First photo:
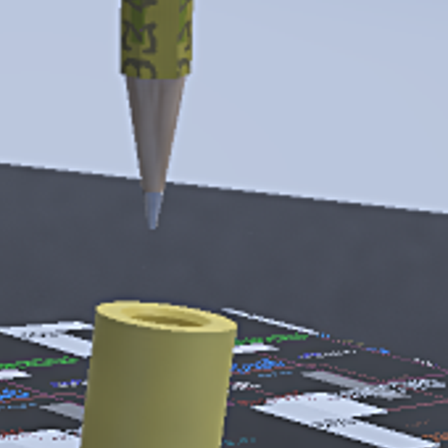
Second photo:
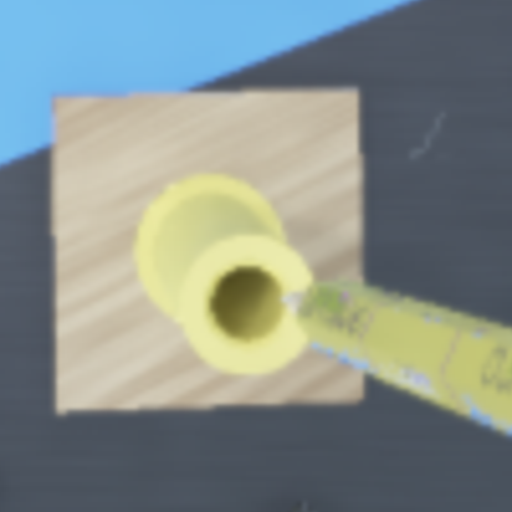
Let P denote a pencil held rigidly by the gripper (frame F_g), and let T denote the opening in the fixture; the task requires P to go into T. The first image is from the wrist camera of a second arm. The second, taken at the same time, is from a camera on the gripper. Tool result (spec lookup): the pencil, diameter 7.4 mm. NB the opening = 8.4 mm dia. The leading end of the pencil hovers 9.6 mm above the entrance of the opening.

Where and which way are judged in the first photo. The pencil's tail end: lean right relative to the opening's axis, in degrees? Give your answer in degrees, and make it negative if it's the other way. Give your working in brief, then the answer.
Leading end at (152, 228)
20 mm back along its center line: (156, 36)
If it were straight, that would be at (175, 36)
The difference has a component of 19.3 px left
At about 9.78 px/mm, that's 19.3 / 9.78 = 2.0 mm
Its tail end leans asin(2.0 / 20) = 6° that way, so its leading end points right
Final answer: -6
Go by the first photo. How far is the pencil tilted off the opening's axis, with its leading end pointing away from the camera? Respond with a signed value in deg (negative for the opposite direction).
5
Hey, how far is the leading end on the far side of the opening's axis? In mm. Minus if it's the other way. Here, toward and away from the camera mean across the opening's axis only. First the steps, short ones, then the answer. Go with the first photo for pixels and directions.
The first photo: leading end at (152, 228), opening at (166, 316)
The second photo: leading end at (288, 298), opening at (249, 304)
Let g be the gap along the axis, d the offset away from the first photo's camera, and s the offset to the right in the first photo
s ≈ -2.6 mm
In the first photo it looks 9.0 mm out along the axis: 0.98 g + 0.17 d = 9.0
In the second photo it looks 1.9 mm out along the axis: 0.22 g + 0.72 d - 0.65 s = 1.9
Solving: g = 9.6 mm, d = -2.7 mm
Final answer: -2.7
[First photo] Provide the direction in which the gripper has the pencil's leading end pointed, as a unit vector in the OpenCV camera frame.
[0.00, 0.96, 0.28]
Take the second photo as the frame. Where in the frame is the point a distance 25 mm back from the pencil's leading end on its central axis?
(355, 323)
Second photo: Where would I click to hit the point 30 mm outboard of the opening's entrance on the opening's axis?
(289, 361)
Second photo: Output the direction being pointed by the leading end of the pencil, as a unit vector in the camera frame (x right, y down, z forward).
[-0.19, 0.14, 0.97]
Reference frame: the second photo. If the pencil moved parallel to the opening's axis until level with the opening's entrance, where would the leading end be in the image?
(275, 283)
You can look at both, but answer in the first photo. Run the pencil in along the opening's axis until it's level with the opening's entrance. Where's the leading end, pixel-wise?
(141, 317)
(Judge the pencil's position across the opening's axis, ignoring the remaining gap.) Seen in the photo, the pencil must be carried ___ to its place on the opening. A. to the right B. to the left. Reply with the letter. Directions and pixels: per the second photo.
B
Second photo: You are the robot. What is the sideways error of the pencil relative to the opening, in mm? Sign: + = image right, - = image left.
+2.9 mm
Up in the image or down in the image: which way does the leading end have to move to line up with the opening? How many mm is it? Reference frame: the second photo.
2.3 mm down
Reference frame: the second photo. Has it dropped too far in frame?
No
